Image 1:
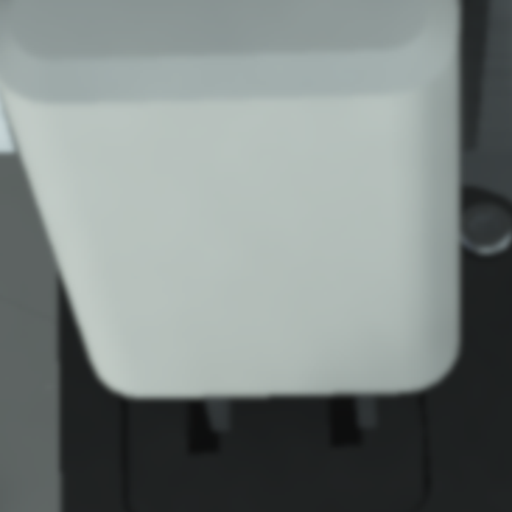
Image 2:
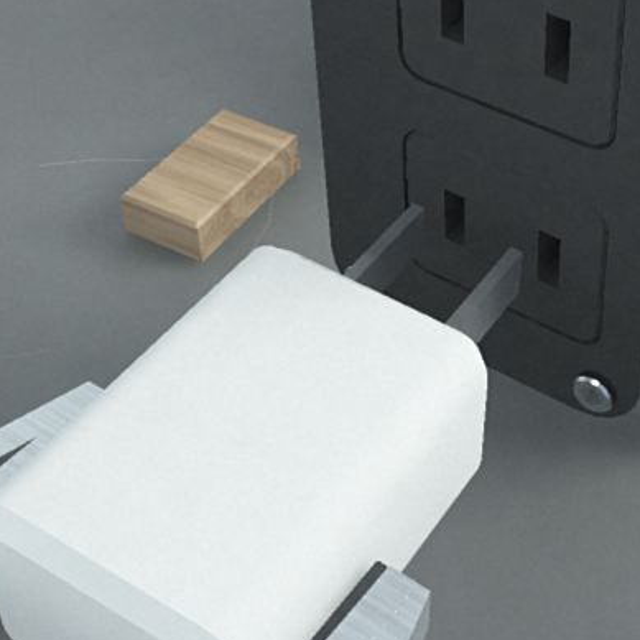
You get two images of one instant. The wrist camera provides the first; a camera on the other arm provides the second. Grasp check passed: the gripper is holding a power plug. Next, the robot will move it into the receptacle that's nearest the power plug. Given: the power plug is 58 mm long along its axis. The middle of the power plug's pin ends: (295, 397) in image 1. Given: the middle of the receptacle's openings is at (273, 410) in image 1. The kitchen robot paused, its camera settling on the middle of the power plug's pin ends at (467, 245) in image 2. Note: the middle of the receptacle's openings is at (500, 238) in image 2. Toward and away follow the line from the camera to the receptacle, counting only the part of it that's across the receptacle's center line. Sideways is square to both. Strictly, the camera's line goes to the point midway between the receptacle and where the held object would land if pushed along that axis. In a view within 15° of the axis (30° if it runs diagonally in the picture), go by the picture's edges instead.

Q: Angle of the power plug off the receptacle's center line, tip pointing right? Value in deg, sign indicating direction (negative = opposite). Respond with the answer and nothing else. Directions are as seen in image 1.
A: 2
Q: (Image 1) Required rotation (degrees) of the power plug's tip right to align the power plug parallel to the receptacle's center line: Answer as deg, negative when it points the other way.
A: -2
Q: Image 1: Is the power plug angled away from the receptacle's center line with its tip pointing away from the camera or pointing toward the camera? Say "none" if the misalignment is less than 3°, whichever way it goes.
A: none
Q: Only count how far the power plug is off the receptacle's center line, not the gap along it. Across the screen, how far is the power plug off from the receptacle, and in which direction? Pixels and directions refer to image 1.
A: 2.0 mm to the right
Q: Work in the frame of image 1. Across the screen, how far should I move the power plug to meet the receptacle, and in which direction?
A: 2.0 mm to the left
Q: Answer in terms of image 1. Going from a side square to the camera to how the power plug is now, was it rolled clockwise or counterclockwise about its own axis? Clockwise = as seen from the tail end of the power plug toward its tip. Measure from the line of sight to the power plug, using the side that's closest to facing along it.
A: Clockwise
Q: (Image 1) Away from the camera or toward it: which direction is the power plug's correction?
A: Away from the camera.
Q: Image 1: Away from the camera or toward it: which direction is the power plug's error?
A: Toward the camera.
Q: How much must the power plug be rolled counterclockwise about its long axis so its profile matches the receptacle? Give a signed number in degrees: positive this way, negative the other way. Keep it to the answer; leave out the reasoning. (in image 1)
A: 3
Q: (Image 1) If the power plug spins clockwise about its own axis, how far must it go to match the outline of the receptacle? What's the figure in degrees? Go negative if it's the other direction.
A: -3
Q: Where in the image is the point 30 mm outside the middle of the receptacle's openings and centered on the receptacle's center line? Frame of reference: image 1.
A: (255, 219)
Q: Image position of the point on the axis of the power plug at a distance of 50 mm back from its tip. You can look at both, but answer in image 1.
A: (235, 20)
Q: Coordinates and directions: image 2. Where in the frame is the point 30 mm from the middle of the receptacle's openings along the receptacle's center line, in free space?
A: (337, 410)
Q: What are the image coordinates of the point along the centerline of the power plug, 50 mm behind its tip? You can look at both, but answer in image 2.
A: (168, 581)
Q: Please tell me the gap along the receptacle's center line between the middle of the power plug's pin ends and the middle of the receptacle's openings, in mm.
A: 3.7 mm
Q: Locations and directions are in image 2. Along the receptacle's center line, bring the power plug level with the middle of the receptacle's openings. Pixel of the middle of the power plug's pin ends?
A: (485, 226)
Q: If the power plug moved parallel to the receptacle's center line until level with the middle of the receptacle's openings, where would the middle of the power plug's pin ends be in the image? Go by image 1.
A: (296, 418)
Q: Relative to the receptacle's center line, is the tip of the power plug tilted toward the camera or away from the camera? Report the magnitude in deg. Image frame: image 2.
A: Away, 1°
